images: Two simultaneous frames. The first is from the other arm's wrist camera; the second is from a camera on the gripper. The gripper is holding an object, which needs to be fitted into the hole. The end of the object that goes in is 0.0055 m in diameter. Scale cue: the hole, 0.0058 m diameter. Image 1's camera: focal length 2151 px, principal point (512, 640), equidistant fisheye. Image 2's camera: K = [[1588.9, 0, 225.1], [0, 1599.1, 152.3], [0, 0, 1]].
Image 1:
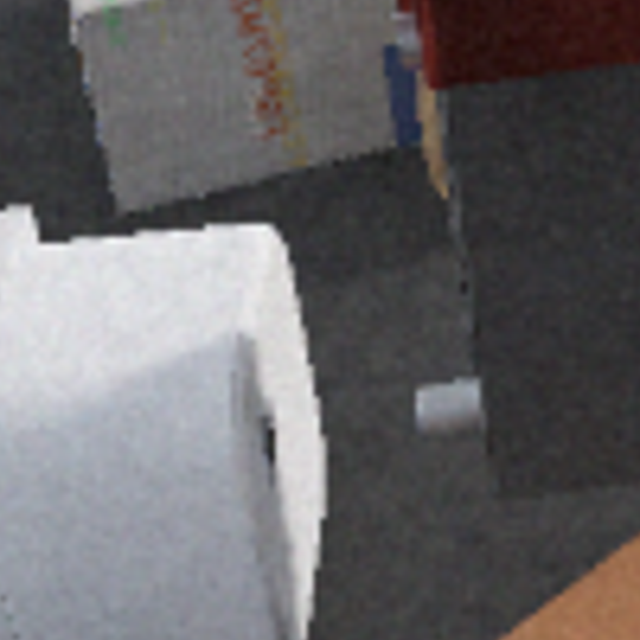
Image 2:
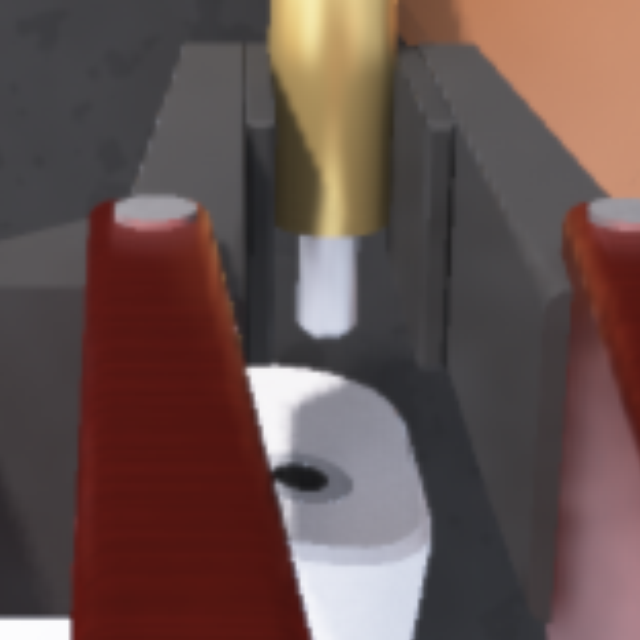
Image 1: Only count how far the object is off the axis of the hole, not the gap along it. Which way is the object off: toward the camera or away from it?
Toward the camera, 1.3 mm.

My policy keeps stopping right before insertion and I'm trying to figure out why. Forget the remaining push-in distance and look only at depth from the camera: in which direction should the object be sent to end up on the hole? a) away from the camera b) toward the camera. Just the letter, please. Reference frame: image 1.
a

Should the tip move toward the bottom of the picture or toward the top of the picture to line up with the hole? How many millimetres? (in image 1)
1.9 mm down
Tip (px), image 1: (416, 413)
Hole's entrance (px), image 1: (269, 441)
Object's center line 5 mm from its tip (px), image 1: (462, 406)
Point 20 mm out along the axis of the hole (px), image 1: (450, 428)
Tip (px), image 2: (326, 329)
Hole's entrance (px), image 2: (300, 477)
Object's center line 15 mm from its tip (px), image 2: (329, 176)
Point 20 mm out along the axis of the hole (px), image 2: (331, 287)
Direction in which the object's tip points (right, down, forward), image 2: [0.00, 0.96, 0.27]
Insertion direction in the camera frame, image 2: [-0.14, 0.95, 0.27]
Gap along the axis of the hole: 16.6 mm
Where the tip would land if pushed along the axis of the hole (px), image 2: (300, 488)
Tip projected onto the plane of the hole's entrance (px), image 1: (266, 424)

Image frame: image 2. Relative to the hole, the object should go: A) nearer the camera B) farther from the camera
B

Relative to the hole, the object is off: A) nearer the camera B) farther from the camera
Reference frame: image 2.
A
